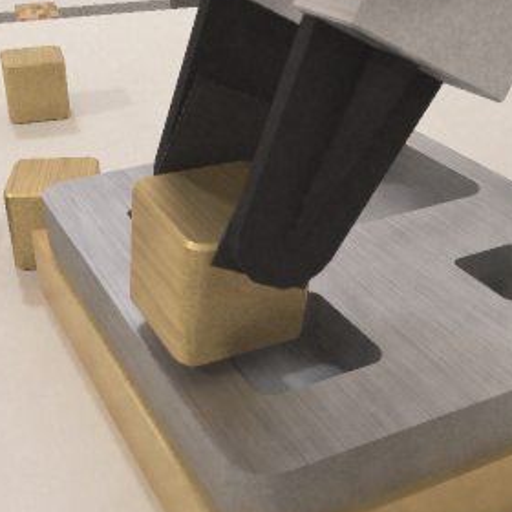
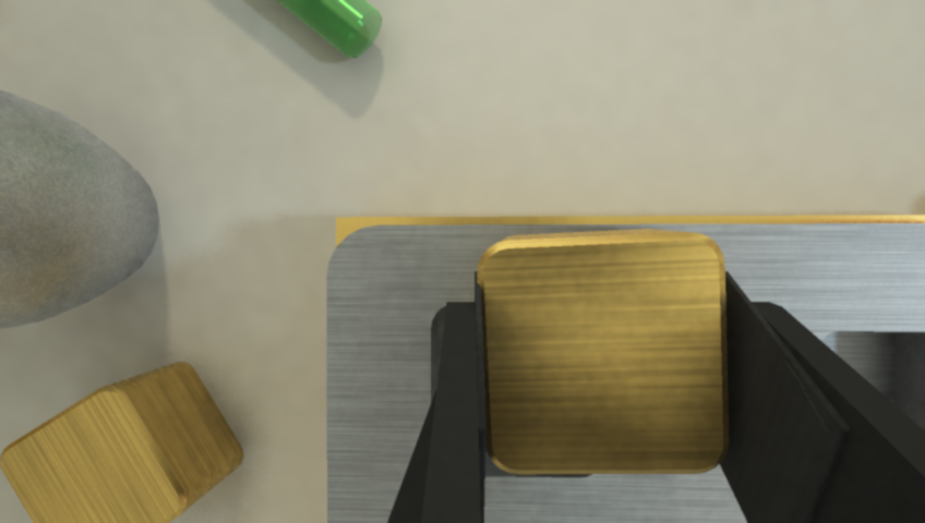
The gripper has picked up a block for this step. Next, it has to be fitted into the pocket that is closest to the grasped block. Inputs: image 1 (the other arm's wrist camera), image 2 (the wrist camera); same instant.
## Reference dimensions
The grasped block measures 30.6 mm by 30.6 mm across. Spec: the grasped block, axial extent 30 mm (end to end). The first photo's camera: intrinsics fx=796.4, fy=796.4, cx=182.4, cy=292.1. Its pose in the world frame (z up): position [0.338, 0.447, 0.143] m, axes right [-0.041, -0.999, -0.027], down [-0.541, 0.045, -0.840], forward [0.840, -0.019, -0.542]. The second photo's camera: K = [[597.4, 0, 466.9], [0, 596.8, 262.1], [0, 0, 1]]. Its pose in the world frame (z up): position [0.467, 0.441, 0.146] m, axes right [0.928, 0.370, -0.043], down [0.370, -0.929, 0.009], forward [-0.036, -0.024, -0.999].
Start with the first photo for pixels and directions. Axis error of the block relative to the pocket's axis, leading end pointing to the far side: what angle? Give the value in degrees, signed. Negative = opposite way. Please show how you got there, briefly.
If it were straight, the block would be seen about 56° from end-on
It's seen about 54° from end-on
Its tail end leans 56 - 54 = 2° to the near side, so its leading end points to the far side
Final answer: 2
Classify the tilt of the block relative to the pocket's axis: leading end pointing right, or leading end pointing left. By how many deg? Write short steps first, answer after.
Leading end at [213, 315]
20 mm back along its center line: [220, 239]
If it were straight, that would be at [212, 237]
The difference has a component of 8.3 px right
At about 4.74 px/mm, that's 8.3 / 4.74 = 1.8 mm
Its tail end leans asin(1.8 / 20) = 5° that way, so its leading end points left
Final answer: Left, 5 degrees
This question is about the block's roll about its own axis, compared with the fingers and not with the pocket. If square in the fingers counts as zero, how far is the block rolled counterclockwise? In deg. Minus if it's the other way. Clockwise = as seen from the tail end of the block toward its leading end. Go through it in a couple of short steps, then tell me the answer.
Across its leading end, its midline runs from [155, 330] to [267, 301]
Square in the fingers, that would run from [154, 328] to [268, 302]
So it's rolled about 3° counterclockwise
Final answer: 3
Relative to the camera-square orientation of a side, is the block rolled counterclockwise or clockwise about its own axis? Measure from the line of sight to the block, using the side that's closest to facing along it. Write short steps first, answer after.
Across its leading end, its midline runs from [155, 330] to [267, 301]
Square to the camera, that would run from [150, 308] to [276, 321]
So it's rolled about 32° counterclockwise
Final answer: Counterclockwise
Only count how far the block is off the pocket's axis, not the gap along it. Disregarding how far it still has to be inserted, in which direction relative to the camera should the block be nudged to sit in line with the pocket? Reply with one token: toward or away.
toward
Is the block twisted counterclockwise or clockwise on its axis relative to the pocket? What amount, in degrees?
Counterclockwise, 3 degrees
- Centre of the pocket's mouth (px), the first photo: [289, 338]
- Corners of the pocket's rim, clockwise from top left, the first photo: [195, 320], [312, 287], [391, 358], [261, 400]
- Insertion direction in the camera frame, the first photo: [0.03, 0.84, 0.54]
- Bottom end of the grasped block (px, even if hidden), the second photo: [583, 319]
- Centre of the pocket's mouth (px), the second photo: [517, 390]
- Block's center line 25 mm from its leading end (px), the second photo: [598, 350]
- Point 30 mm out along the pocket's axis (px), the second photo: [526, 441]
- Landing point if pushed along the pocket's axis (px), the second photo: [580, 317]
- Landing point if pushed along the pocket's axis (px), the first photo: [213, 327]
